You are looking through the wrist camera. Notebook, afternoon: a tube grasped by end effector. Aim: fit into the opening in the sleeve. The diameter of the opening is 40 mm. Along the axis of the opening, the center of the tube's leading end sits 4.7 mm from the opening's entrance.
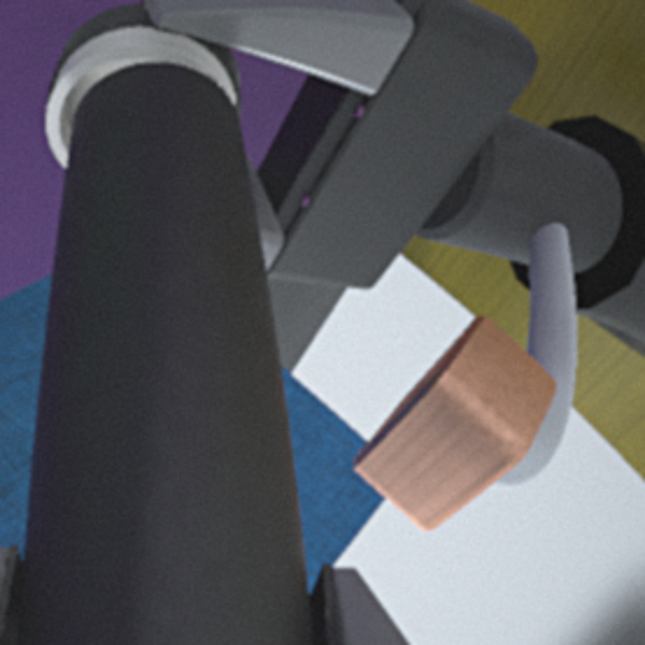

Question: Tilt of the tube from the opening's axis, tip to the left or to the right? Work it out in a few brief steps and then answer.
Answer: Tip at [156, 134]
50 mm back along its center line: [159, 277]
If it were straight, that would be at [140, 275]
The difference has a component of 18.8 px to the right
At about 5.38 px/mm, that's 18.8 / 5.38 = 3.5 mm
Its back end leans asin(3.5 / 50) = 4° that way, so its tip points to the left
So: Left
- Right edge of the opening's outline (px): [222, 140]
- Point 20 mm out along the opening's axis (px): [134, 175]
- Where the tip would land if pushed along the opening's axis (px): [157, 124]
